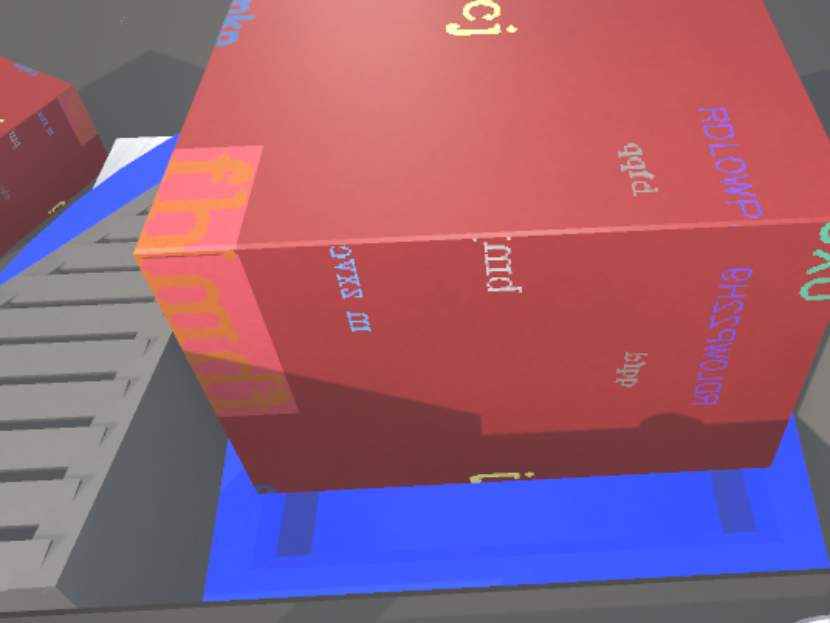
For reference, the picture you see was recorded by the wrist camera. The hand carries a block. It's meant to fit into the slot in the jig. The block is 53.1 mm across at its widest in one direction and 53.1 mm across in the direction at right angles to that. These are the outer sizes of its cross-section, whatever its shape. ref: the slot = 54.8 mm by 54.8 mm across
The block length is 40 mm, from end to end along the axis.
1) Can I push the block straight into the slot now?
Yes. It's lined up and straight, so push it straight in.
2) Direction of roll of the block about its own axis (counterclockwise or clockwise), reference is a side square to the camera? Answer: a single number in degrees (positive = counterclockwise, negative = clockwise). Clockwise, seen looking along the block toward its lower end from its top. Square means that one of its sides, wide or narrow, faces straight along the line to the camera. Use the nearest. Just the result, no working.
0
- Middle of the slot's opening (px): [509, 326]
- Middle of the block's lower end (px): [507, 273]
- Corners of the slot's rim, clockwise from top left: [334, 188], [670, 174], [760, 524], [271, 549]
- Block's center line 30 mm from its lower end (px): [499, 95]
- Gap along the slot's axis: 11.5 mm
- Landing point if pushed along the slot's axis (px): [509, 325]
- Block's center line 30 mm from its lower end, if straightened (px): [500, 95]
